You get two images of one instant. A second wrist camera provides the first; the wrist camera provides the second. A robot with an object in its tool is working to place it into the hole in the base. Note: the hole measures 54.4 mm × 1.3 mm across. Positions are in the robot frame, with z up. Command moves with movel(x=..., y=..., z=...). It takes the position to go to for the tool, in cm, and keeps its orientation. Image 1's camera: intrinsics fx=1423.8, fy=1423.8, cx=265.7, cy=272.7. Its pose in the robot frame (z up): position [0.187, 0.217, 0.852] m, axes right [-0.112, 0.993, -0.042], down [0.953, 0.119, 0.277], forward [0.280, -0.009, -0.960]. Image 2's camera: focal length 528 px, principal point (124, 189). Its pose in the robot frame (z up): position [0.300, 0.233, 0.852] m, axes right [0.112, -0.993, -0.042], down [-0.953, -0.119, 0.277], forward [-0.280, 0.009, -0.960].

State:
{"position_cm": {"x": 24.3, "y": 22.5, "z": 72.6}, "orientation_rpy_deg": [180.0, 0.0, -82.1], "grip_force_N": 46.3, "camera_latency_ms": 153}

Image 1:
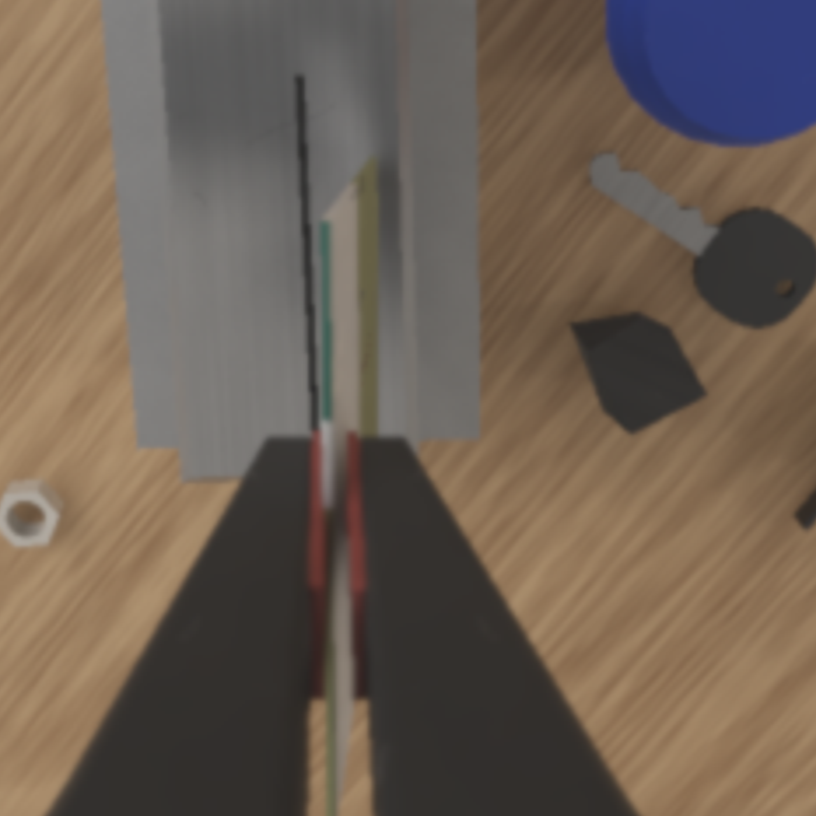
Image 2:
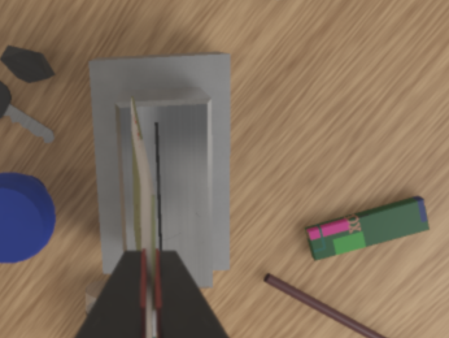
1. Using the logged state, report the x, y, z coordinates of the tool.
{"x": 24.3, "y": 22.5, "z": 72.6}
